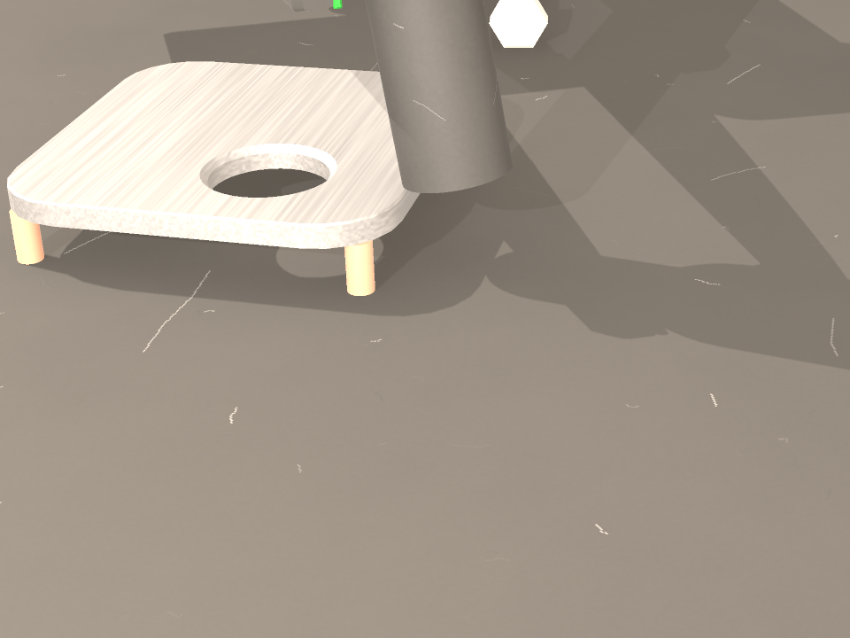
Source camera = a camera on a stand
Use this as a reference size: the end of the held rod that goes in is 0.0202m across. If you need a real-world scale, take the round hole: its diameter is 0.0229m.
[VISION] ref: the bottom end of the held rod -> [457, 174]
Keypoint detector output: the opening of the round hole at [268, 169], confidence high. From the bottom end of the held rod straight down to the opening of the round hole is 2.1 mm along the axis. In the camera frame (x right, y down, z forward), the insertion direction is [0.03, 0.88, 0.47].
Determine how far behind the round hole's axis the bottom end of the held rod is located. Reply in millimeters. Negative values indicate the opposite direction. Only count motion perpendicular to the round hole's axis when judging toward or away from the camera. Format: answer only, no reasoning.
-11.8

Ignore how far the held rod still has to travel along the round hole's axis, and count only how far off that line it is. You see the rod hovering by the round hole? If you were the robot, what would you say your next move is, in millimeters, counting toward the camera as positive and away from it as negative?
-11.8 mm

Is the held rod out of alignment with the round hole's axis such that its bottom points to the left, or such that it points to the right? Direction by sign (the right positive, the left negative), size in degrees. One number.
8

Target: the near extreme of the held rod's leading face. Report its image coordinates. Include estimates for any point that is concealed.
[460, 190]

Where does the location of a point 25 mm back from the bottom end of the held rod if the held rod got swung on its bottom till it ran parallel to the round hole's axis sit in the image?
[454, 40]

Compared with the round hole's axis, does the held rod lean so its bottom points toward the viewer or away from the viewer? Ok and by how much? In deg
toward, 7°

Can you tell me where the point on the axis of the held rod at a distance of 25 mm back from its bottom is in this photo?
[431, 38]

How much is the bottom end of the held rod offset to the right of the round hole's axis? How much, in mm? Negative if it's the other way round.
34.4

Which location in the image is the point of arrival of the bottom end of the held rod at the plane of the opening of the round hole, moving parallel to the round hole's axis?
[457, 184]
